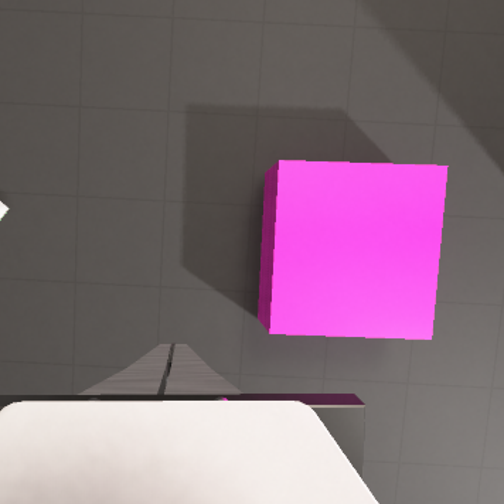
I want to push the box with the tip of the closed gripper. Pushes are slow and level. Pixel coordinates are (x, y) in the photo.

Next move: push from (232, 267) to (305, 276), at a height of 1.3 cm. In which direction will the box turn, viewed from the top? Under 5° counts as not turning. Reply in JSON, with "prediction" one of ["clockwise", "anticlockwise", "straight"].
{"prediction": "anticlockwise"}
